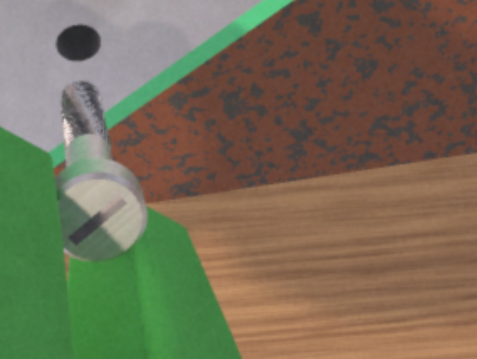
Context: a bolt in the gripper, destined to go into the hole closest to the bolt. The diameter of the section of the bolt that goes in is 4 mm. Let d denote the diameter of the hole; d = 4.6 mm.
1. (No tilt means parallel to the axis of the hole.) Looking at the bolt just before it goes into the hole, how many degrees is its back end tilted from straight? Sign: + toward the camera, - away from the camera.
+20°

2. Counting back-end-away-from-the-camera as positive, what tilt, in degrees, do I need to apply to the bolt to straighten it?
20 degrees

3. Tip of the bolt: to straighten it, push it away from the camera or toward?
Toward
